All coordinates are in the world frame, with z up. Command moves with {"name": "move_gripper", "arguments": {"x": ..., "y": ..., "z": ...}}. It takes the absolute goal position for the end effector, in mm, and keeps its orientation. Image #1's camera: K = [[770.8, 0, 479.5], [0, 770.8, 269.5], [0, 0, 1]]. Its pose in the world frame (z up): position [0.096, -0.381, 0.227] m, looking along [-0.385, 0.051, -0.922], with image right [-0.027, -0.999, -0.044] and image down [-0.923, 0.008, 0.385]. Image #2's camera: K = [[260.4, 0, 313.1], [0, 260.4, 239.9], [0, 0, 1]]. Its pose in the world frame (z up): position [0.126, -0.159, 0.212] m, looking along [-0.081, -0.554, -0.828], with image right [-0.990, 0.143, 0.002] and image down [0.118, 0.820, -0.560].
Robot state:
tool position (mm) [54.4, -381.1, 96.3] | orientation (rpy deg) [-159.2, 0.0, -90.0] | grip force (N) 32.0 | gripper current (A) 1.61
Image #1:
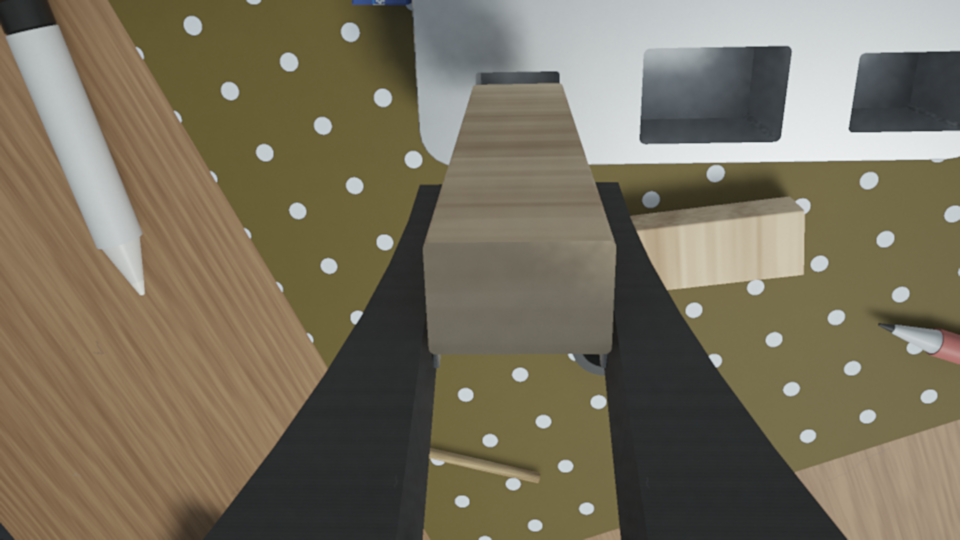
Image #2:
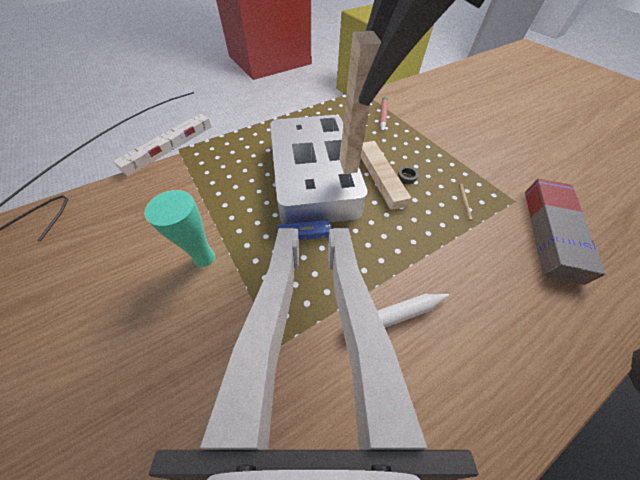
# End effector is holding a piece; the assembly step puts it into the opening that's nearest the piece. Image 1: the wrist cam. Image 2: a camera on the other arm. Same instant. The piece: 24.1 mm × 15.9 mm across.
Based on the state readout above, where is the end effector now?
[54.4, -381.1, 96.3]
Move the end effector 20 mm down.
{"name": "move_gripper", "arguments": {"x": 54.4, "y": -381.1, "z": 76.3}}
